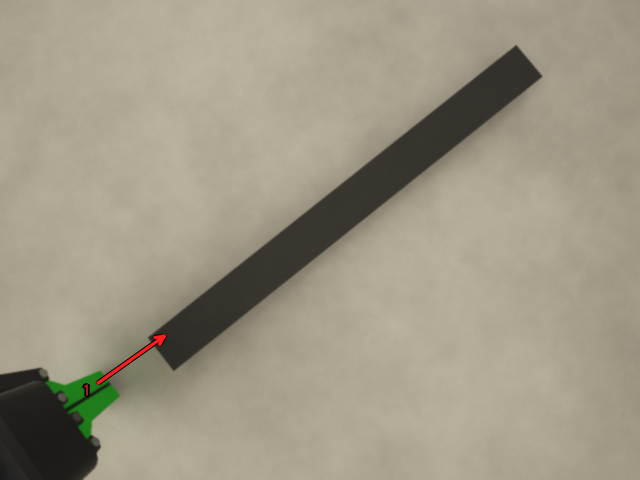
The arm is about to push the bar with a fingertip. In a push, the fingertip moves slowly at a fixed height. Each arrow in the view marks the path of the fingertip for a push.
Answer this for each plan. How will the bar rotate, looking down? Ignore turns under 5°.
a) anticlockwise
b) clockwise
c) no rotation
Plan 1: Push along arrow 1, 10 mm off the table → c
